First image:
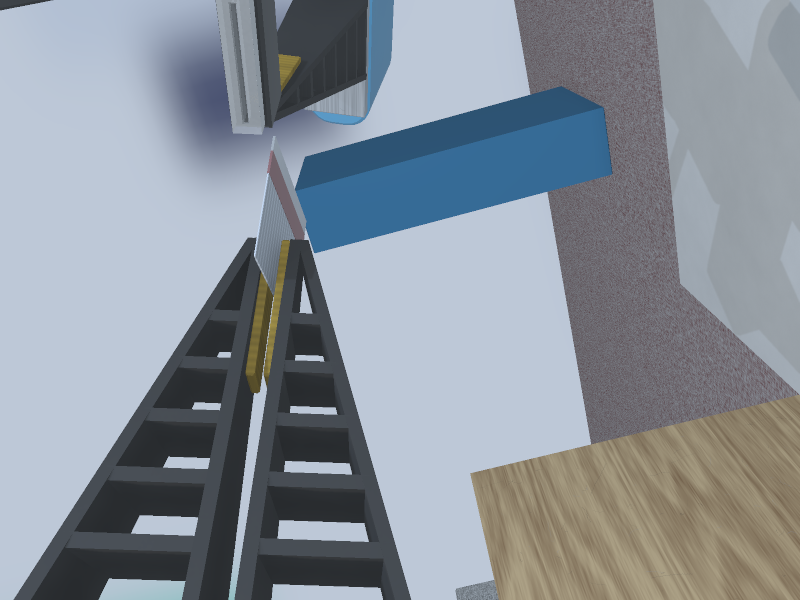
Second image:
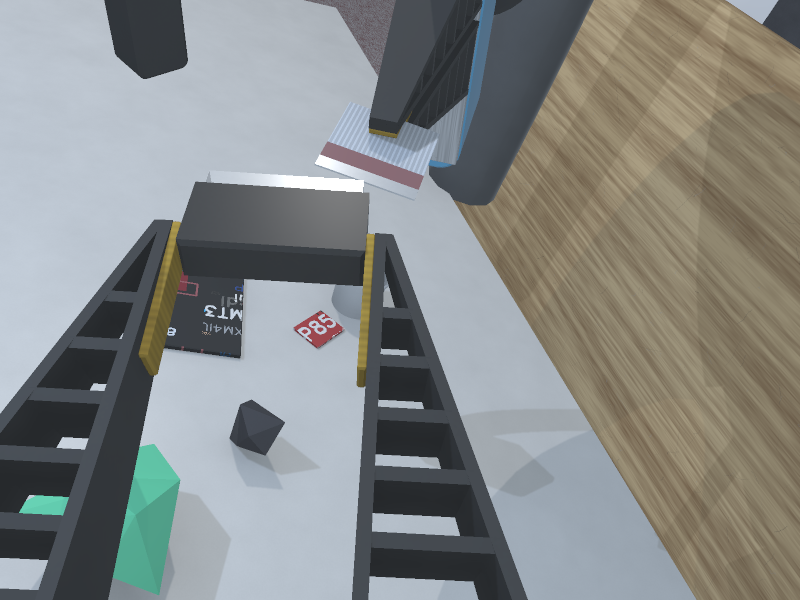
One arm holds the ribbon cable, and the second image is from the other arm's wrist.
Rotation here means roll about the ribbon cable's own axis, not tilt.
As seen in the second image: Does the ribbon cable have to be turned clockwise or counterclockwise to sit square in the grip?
Counterclockwise
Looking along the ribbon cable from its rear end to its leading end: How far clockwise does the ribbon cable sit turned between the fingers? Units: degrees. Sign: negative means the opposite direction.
-10
